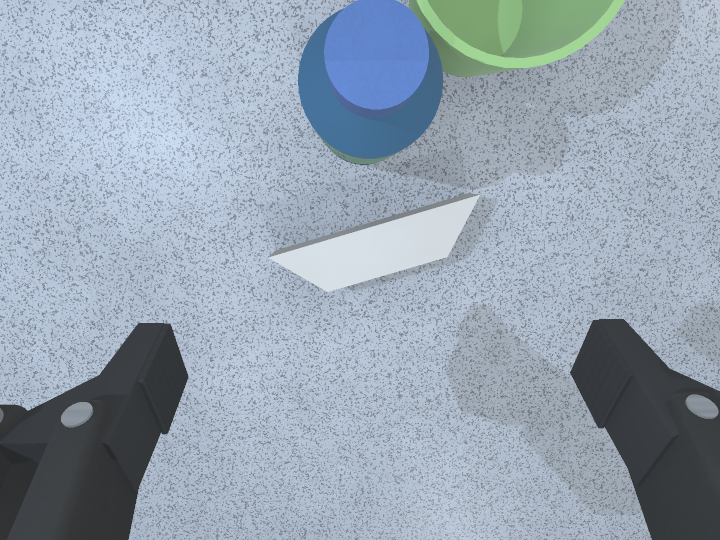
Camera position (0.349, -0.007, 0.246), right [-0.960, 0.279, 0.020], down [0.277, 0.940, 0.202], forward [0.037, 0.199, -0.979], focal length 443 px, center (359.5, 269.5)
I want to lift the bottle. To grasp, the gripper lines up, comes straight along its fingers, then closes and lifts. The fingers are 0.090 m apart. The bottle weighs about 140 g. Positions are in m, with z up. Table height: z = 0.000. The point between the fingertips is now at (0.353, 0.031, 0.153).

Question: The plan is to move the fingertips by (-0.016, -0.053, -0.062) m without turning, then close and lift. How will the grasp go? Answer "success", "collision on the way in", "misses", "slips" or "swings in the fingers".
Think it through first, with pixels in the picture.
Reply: Open fingertips: (237, 125) and (504, 125)
Their height above the table: 0.090 m
Way in: clear.
The fingers overlap it by 0.016 m from their tips.
They meet a corner or a slope.
That's too steep for friction to hold.
Answer: slips

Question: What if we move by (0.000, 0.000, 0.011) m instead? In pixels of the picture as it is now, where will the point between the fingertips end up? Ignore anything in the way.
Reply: (386, 370)
